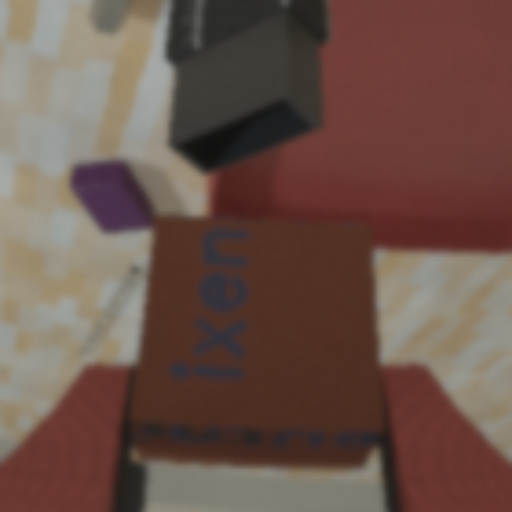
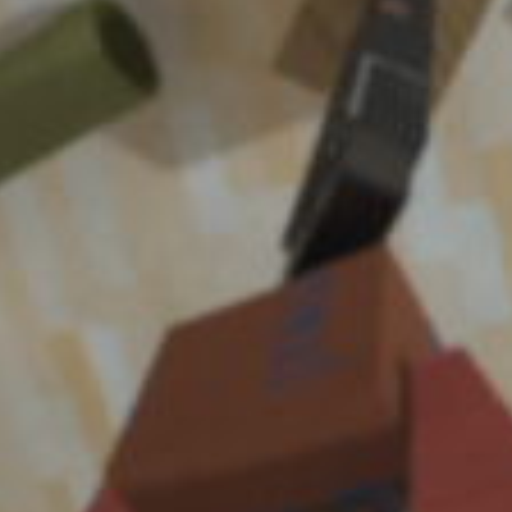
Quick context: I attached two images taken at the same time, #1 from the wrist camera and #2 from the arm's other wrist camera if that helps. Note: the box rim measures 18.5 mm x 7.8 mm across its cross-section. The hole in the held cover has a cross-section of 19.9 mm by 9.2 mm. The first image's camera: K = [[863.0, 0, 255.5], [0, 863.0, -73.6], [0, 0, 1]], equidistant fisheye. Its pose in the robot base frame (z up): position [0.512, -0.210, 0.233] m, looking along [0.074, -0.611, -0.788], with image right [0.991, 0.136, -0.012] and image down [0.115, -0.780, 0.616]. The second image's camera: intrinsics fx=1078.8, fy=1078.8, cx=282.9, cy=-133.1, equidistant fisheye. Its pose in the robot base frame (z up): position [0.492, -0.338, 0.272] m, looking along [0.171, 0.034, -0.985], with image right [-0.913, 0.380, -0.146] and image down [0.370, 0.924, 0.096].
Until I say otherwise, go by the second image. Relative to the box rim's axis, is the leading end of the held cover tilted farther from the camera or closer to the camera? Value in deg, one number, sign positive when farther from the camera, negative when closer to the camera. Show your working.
If it were straight, the held cover would be seen about 31° from end-on
It's seen about 32° from end-on
Its rear end leans 32 - 31 = 1° farther from the camera, so its leading end points closer to the camera
=> -1
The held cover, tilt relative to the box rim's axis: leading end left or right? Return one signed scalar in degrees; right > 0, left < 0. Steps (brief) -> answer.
Leading end at (304, 337)
20 mm back along its center line: (278, 464)
If it were straight, that would be at (271, 461)
The difference has a component of 7.3 px right
At about 12.93 px/mm, that's 7.3 / 12.93 = 0.6 mm
Its rear end leans asin(0.6 / 20) = 2° that way, so its leading end points left
=> -2
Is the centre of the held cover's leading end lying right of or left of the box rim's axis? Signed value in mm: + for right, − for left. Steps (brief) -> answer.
Leading end at (304, 337), box rim at (339, 252)
Gap along the axis ≈ 16.2 mm
Pushed straight on, it lands at (324, 262)
Its miss has a component of 12.5 px left
Scale that way ≈ 9.34 px/mm
Offset = 12.5 / 9.34 = 1.3 mm
=> -1.3
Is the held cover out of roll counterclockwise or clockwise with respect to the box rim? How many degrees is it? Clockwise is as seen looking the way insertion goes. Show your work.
Across its leading end, its midline runs from (198, 375) to (417, 293)
Matched to the box rim, that would run from (255, 422) to (358, 241)
So it's rolled about 38° clockwise
=> Clockwise, 38°
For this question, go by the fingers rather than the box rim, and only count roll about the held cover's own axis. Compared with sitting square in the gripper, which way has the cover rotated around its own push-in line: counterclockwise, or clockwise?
It has rotated clockwise, by 3 degrees.
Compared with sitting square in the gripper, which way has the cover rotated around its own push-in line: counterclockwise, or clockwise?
It has rotated clockwise, by 3 degrees.
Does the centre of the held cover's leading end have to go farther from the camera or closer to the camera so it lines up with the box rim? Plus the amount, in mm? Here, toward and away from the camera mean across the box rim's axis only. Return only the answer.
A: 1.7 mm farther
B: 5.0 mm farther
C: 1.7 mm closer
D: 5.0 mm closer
C
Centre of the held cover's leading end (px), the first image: (260, 249)
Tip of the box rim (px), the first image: (244, 137)
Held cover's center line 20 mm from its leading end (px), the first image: (255, 414)
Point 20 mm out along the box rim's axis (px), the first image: (240, 279)
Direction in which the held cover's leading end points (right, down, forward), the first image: [0.03, -0.60, 0.80]
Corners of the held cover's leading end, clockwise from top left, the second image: (167, 325), (387, 239), (444, 344), (229, 422)
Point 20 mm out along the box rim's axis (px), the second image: (317, 346)
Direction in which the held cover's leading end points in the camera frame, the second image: [0.12, -0.11, 0.99]
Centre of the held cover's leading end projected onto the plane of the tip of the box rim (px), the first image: (261, 136)
